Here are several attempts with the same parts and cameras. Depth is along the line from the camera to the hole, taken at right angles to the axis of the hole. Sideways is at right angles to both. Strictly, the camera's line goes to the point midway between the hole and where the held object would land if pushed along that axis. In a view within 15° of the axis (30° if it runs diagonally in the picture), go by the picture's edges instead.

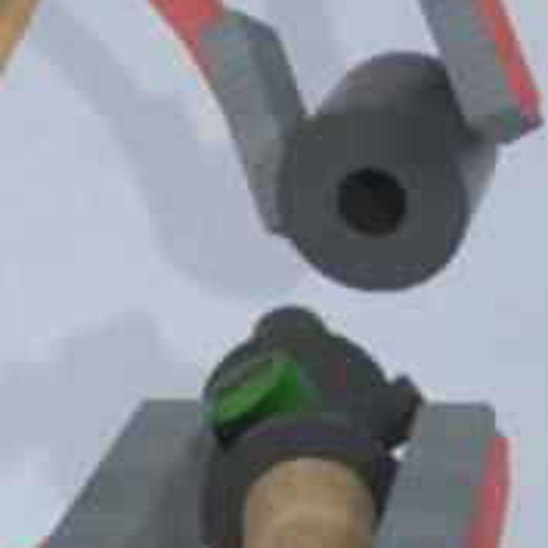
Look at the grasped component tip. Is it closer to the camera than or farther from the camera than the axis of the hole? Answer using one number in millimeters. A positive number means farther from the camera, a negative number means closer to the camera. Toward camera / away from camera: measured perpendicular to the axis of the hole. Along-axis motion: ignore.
4.0
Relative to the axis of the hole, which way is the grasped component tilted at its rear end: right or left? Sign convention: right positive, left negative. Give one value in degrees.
14
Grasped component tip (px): (290, 339)

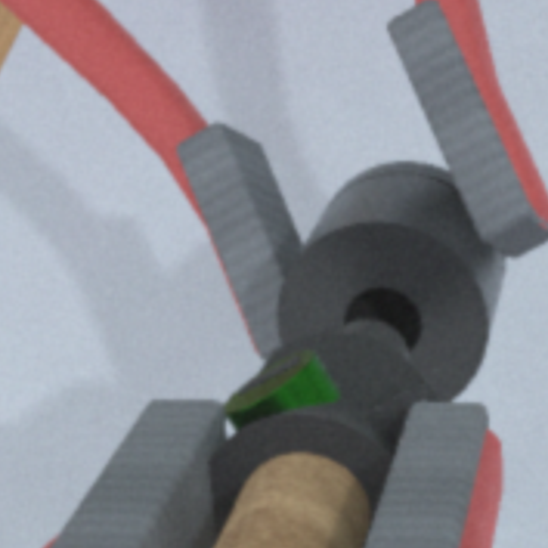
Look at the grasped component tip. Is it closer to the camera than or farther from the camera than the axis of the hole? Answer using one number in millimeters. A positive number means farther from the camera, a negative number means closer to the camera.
0.0
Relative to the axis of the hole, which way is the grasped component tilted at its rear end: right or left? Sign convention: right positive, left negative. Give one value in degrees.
0
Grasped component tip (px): (370, 354)

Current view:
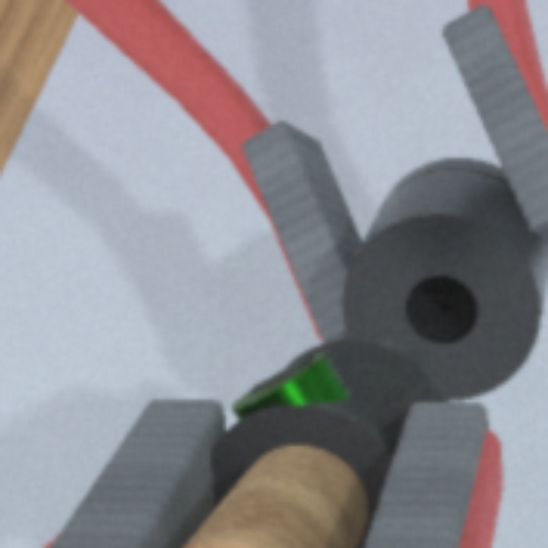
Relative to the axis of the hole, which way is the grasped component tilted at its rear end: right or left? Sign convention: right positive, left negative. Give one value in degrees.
-6
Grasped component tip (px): (396, 376)

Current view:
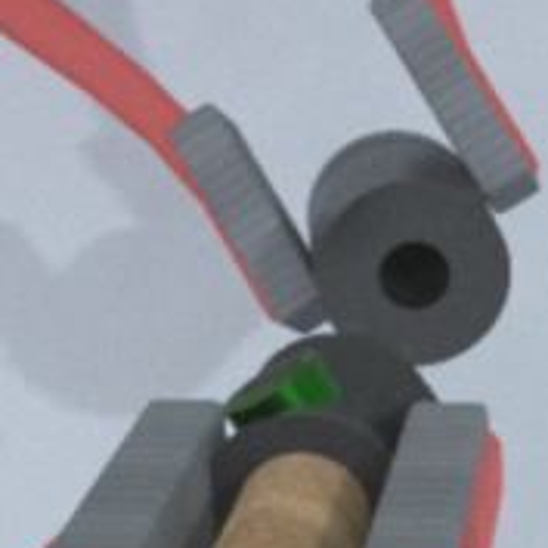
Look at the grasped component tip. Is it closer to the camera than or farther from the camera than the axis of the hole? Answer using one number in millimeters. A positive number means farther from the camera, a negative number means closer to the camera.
-1.5
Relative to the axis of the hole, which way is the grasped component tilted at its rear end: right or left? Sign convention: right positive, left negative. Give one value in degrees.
-13
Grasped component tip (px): (370, 354)

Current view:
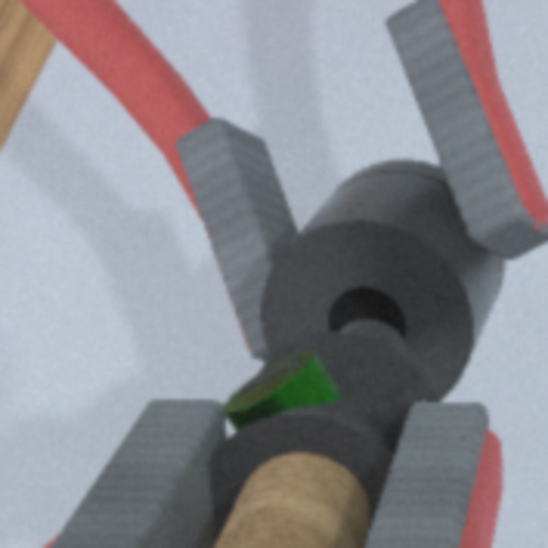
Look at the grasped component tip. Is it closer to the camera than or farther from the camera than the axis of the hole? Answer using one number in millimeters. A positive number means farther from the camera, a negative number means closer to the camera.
0.1
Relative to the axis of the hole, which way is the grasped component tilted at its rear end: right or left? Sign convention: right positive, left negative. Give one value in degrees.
3
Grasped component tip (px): (370, 354)

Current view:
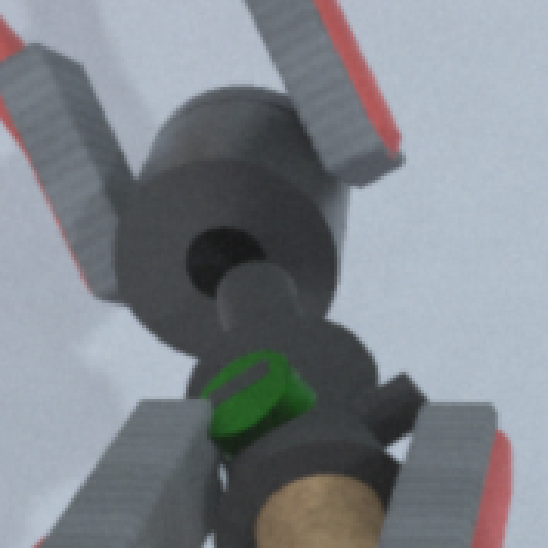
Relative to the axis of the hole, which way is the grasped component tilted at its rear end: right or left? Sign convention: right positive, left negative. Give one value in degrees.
15
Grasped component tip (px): (255, 293)

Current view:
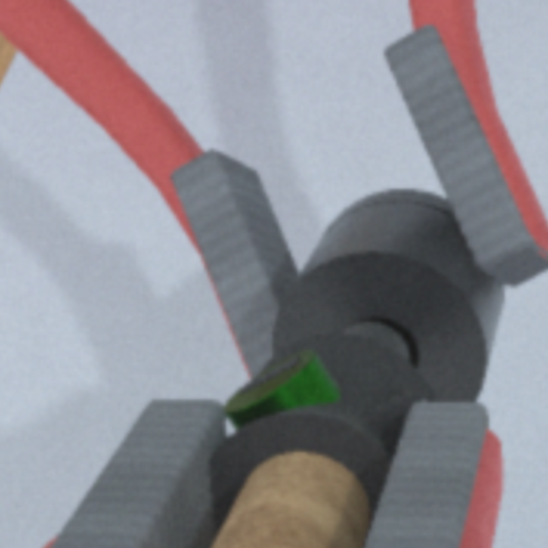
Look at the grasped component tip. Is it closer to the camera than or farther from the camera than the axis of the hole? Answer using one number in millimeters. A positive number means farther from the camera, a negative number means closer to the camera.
-1.4
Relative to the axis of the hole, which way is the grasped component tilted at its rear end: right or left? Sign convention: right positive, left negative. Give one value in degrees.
0
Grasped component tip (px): (371, 357)

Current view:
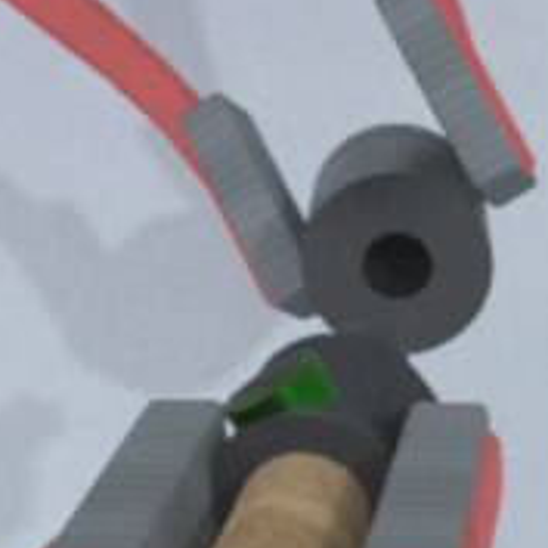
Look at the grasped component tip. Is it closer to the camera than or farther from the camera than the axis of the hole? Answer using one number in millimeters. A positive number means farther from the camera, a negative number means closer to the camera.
-0.5
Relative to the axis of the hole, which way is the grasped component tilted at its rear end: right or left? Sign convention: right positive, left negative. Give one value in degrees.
-7
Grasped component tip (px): (370, 354)
